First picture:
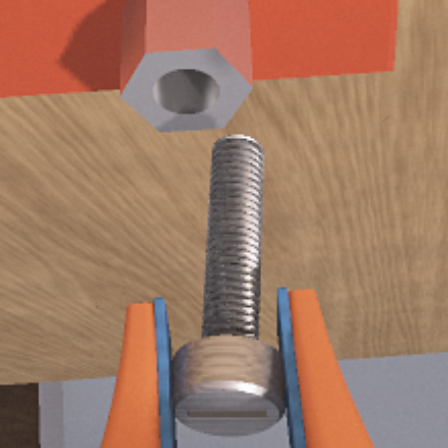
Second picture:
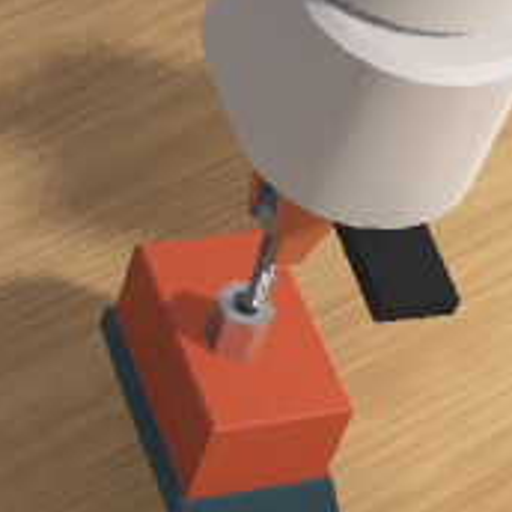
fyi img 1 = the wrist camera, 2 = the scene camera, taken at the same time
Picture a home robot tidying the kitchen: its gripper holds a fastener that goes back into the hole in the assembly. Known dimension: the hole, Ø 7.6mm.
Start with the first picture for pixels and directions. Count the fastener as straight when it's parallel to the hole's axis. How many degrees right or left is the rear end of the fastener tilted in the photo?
4° left.
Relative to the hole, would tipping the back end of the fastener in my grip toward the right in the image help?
Yes
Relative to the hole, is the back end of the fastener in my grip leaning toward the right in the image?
No
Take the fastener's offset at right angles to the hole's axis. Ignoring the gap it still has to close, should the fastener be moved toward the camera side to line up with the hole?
Yes
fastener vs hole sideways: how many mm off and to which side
5.7 mm, right
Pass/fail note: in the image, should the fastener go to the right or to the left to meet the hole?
To the left
